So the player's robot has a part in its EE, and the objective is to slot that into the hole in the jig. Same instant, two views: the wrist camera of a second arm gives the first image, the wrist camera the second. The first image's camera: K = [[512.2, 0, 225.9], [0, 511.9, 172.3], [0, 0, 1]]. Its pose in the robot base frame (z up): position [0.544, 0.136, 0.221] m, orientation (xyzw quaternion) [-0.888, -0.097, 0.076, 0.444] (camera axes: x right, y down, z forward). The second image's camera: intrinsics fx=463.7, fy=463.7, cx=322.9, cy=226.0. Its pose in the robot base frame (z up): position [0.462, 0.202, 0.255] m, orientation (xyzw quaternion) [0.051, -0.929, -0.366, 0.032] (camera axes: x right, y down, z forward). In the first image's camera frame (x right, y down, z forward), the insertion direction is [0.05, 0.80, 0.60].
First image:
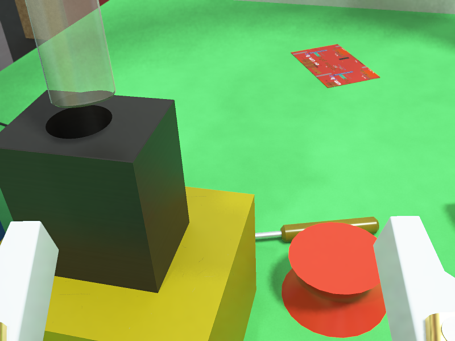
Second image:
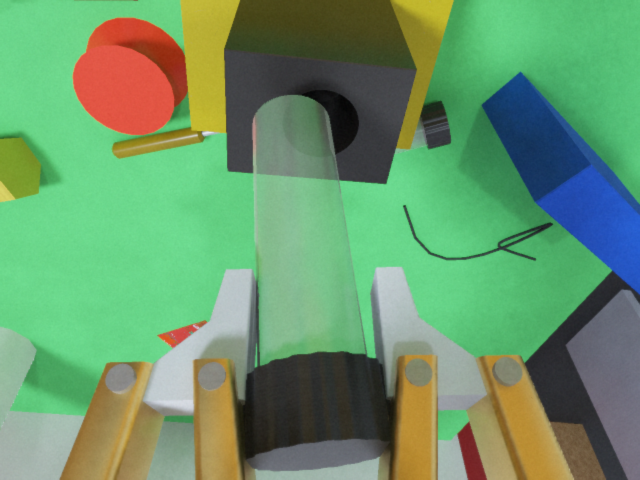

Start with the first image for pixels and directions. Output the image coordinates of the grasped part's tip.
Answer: (84, 98)

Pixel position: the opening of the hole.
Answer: (79, 121)

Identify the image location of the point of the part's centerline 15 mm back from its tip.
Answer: (74, 52)

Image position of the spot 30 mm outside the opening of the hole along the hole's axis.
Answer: (58, 40)

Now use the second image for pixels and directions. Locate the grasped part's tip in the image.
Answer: (291, 123)

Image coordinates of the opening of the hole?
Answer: (320, 125)

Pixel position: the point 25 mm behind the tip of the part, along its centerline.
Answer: (297, 194)

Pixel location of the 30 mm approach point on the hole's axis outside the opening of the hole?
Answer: (323, 185)

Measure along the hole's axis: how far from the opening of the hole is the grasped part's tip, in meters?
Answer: 0.0139 m

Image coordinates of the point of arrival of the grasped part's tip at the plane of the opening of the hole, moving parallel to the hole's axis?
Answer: (292, 99)

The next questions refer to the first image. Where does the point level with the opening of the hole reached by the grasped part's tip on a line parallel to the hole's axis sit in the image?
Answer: (93, 134)

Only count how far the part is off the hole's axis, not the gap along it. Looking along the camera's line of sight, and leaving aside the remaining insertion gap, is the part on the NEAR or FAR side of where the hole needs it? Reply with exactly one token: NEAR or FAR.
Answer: NEAR

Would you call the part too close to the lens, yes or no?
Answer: Yes

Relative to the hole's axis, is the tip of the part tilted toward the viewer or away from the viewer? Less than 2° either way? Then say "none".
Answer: Toward

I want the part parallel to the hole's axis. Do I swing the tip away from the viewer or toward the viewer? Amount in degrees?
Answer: Away, 12°
